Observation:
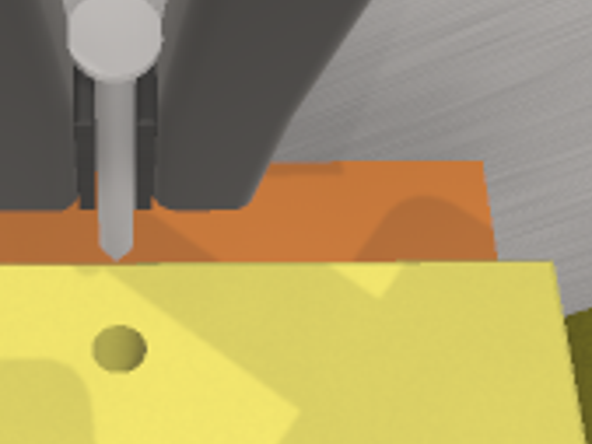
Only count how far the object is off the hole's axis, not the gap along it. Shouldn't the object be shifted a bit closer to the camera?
Yes
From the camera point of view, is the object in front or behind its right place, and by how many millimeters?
Behind, 4.3 mm
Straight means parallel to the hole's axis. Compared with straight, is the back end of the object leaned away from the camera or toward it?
Toward the camera
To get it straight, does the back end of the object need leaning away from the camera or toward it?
Away from the camera
